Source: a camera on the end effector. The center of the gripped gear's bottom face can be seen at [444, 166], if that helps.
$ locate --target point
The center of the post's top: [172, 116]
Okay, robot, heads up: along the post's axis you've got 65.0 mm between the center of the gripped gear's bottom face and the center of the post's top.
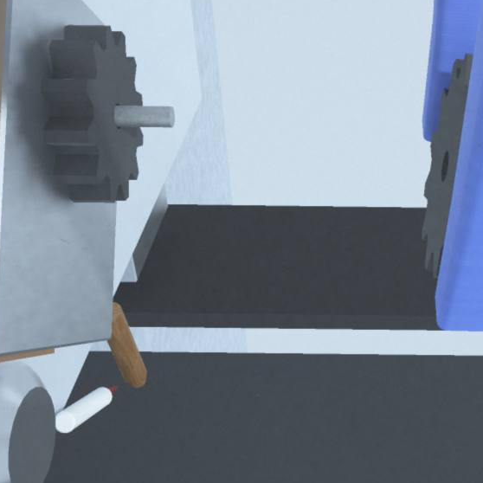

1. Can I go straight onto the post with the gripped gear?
Not yet. Swing the gripped gear's back end 7° up in the image and 4° toward the camera, pivoting on its leading end. Move the gripped gear 10.2 mm up in the image and 43.5 mm away from the camera. Then guide it straight on.

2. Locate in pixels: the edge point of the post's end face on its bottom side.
[172, 127]

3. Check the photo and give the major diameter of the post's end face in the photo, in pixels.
21 px

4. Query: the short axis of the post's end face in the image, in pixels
5 px

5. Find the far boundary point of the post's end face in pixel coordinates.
[174, 117]

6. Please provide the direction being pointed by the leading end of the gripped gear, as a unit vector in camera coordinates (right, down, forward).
[-0.99, -0.12, -0.09]

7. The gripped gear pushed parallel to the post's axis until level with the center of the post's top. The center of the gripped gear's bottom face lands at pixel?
[118, 162]
